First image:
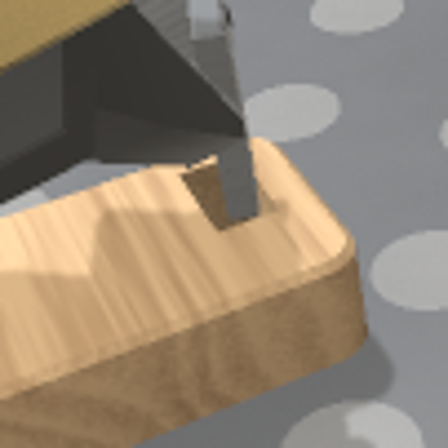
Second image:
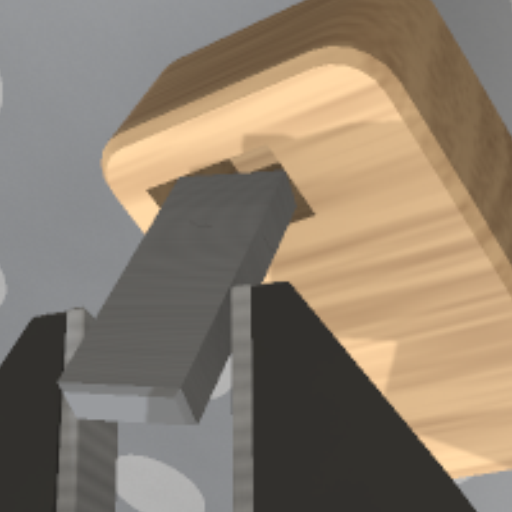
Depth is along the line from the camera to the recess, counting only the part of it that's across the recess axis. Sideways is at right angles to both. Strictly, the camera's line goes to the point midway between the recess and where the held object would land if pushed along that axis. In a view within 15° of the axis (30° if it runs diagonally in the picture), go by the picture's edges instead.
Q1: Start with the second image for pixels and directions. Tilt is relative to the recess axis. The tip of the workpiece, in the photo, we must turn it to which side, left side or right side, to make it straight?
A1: right
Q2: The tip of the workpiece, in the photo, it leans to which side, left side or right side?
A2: left
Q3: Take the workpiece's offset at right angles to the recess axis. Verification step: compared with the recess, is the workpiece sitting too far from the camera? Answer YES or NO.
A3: NO
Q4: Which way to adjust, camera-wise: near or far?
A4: Far.
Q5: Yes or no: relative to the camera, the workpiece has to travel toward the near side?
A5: No
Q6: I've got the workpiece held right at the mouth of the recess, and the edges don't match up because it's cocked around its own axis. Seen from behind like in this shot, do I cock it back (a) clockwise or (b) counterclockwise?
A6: b
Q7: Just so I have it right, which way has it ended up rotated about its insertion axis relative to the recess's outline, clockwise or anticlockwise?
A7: Clockwise
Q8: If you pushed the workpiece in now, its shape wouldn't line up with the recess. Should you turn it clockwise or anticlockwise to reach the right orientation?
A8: Turn it anticlockwise.
